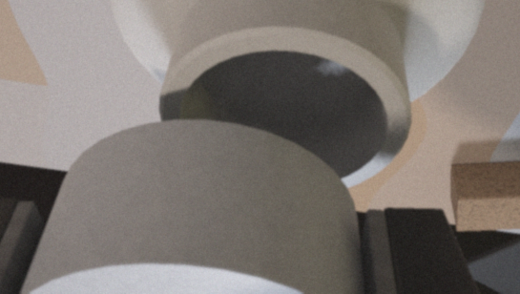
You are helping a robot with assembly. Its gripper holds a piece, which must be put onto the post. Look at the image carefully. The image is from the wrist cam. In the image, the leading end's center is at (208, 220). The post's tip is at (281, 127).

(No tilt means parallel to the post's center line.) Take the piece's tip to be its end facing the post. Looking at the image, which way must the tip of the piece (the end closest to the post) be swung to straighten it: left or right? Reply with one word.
right
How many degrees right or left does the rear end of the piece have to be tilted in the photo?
2° left.
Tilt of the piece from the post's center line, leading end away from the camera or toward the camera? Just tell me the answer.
away
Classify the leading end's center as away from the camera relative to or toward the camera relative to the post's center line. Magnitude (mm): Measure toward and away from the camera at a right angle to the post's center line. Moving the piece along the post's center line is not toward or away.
9 mm away
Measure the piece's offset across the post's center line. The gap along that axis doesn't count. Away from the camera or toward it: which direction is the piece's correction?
Toward the camera.
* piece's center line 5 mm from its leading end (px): (203, 257)
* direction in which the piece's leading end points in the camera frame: [0.07, -0.64, 0.76]
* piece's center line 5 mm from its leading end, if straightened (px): (202, 258)
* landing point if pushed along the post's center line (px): (217, 166)
